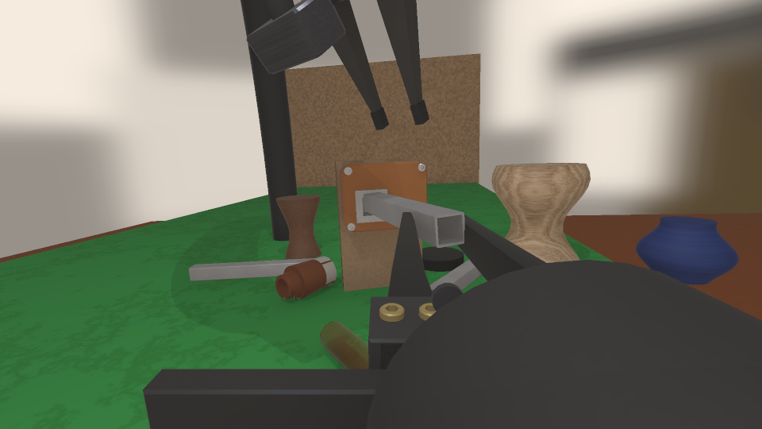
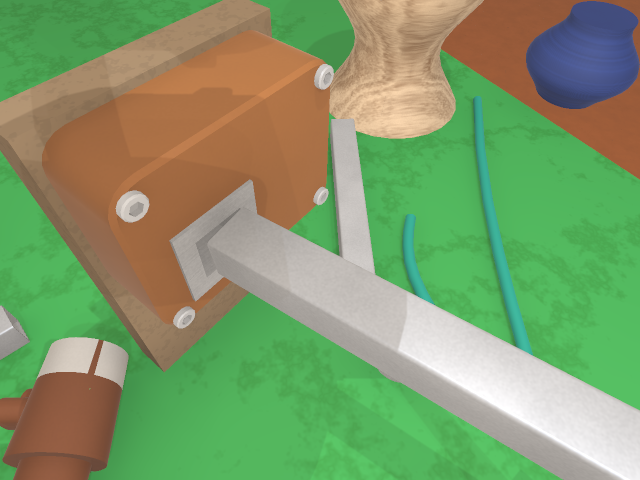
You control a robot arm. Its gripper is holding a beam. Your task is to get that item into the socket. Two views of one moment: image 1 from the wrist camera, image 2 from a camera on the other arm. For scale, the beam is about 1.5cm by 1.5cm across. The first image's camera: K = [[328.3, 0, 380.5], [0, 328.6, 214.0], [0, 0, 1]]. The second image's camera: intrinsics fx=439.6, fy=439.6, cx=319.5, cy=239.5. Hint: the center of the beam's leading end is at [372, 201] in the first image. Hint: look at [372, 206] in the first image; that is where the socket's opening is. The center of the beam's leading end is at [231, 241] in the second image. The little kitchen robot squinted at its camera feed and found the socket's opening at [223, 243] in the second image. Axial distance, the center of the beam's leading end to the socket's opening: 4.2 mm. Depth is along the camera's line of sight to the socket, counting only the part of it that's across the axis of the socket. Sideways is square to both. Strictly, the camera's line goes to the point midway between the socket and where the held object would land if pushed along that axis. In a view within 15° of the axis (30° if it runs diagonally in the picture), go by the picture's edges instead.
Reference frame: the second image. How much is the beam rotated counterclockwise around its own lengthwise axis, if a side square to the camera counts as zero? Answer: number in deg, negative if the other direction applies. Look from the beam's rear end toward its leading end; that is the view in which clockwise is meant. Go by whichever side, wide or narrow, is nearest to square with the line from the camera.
-26
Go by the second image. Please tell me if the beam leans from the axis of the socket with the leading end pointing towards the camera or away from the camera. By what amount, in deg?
1° towards
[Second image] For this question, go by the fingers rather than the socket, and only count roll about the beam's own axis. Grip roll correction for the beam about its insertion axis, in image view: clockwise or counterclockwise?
clockwise
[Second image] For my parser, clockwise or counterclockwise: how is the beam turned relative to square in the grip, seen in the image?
counterclockwise
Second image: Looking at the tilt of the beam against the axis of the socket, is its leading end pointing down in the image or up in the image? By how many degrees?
5° down
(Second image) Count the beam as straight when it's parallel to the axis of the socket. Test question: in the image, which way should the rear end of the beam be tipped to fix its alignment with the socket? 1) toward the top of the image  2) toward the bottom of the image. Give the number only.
2
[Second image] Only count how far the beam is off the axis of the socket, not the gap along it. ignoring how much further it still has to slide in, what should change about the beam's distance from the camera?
make it farther
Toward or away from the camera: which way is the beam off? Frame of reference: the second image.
Toward the camera
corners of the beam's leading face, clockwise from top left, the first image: [363, 193], [380, 191], [381, 209], [365, 211]
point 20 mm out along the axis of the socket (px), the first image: [376, 209]
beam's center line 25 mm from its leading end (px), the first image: [380, 204]
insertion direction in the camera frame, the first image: [-0.20, -0.16, 0.97]
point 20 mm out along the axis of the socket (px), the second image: [274, 280]
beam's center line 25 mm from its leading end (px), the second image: [306, 282]
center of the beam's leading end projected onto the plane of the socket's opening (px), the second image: [220, 233]
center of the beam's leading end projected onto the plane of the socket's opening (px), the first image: [371, 201]
